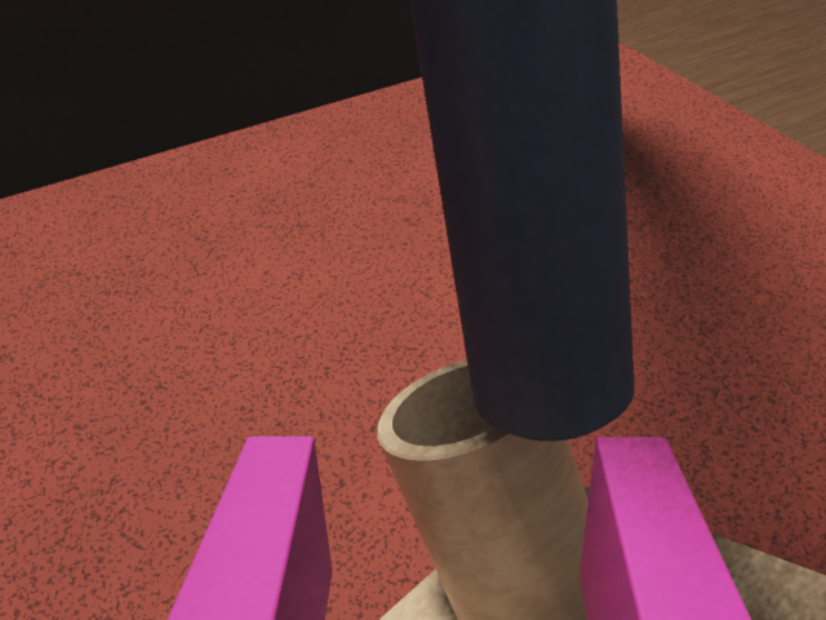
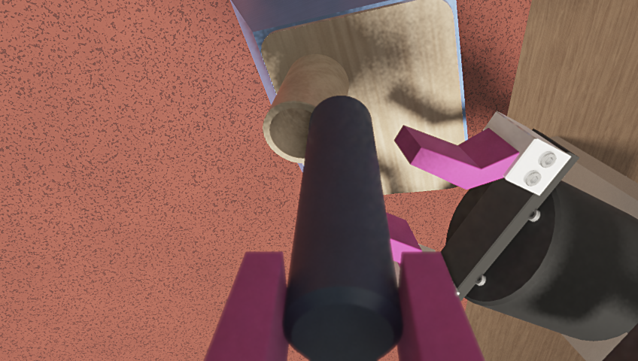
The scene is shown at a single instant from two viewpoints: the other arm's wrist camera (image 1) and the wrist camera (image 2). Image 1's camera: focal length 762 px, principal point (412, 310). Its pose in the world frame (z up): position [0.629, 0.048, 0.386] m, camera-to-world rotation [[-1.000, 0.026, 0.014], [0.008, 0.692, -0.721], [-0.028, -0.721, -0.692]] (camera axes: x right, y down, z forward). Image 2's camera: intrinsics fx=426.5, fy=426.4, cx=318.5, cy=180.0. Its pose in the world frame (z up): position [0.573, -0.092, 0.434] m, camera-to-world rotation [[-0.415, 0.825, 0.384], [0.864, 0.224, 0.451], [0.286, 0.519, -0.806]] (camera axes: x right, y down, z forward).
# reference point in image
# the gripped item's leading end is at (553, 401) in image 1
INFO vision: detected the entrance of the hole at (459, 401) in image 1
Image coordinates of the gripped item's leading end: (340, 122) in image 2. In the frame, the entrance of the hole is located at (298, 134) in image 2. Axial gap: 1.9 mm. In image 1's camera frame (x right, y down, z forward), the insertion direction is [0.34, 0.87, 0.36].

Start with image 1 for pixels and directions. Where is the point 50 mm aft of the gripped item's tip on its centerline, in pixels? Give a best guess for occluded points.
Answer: (515, 34)

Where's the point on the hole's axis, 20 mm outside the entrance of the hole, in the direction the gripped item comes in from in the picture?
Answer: (416, 291)

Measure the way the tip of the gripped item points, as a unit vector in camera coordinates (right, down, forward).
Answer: [0.17, 0.88, 0.44]

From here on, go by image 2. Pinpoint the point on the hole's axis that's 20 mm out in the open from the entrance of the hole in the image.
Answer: (286, 166)

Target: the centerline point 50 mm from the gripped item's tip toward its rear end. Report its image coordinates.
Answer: (341, 203)

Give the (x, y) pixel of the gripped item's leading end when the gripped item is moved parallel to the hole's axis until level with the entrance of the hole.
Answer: (341, 119)

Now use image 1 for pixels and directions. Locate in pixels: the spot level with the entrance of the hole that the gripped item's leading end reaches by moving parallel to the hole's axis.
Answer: (556, 412)

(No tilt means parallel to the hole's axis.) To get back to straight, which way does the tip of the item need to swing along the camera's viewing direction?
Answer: Toward the camera

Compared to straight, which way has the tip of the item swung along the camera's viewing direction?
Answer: Away from the camera

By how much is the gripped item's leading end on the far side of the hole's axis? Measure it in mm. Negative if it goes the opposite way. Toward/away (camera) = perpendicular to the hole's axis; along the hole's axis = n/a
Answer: -13

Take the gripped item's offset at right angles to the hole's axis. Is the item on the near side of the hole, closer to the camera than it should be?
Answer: Yes

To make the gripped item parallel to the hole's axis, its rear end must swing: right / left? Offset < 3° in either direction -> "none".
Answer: Left

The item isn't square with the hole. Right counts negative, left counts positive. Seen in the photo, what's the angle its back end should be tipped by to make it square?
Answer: 10°
